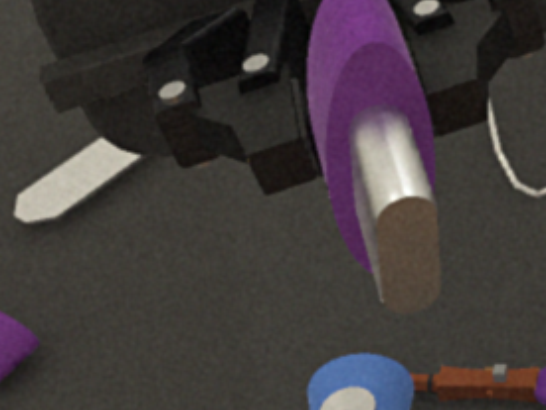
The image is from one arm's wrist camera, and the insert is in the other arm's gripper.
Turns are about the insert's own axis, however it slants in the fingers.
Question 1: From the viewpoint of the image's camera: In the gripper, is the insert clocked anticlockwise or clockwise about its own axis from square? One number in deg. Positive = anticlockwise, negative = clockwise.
-12

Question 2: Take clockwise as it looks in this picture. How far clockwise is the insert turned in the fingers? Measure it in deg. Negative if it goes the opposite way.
12
